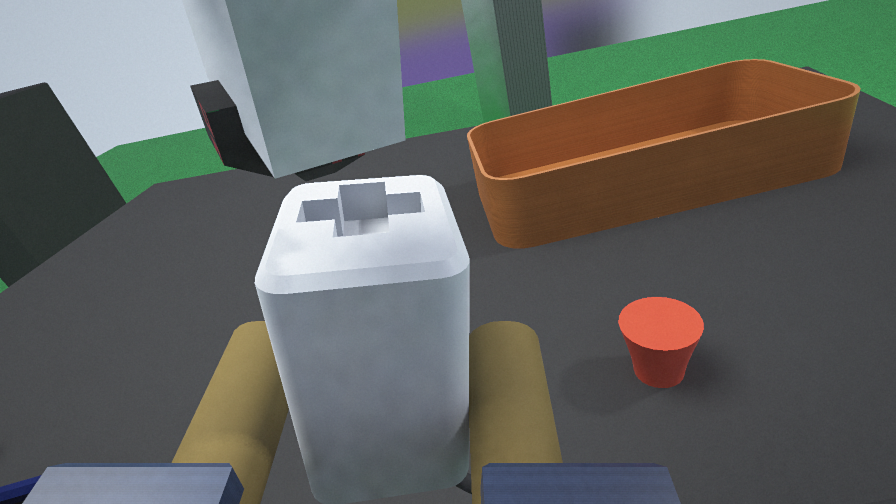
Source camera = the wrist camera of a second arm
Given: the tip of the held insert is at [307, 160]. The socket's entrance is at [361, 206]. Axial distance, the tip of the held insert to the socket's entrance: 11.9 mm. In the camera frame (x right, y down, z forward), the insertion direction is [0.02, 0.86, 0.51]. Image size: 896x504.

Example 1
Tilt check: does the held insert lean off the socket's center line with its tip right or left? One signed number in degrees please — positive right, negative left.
+1

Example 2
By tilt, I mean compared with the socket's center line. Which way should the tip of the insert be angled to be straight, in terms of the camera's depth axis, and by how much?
Toward the camera, 11°

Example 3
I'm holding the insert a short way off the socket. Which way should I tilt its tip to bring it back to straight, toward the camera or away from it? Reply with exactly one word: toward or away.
toward

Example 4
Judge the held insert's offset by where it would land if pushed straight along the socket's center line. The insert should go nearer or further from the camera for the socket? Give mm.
Further, 11 mm.

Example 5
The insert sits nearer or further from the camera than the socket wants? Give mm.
Nearer, 11 mm.

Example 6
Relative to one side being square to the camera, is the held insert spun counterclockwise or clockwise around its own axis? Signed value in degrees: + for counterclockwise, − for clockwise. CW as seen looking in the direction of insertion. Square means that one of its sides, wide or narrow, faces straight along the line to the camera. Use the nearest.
+14

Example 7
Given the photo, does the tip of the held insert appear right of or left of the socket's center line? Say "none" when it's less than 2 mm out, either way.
Left

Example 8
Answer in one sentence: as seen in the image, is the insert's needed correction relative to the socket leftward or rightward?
Its needed correction is rightward.

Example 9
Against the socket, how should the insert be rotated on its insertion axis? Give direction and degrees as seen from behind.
Clockwise 24°

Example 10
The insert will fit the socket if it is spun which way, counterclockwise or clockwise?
clockwise

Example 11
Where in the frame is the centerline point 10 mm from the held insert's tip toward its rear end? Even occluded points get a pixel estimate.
[289, 78]

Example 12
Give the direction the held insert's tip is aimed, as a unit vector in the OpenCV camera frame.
[0.00, 0.75, 0.66]

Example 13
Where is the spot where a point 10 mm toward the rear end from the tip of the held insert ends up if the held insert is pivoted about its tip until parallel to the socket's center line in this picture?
[292, 73]

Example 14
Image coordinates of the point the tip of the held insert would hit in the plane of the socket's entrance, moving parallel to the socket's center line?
[322, 245]

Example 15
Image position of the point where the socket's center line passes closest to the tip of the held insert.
[352, 130]

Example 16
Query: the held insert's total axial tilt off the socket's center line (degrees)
11
